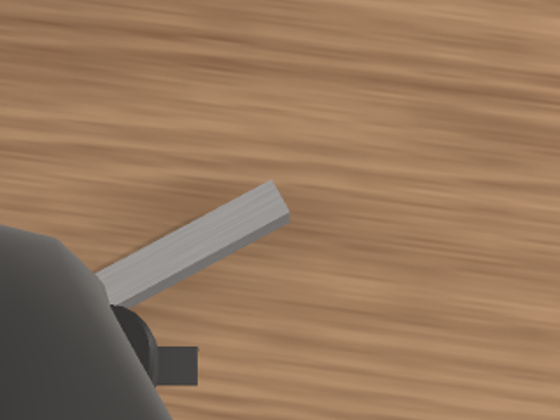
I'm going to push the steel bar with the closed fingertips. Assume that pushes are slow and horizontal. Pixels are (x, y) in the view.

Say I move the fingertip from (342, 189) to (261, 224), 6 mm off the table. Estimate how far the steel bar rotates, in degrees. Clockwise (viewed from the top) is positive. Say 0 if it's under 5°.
0
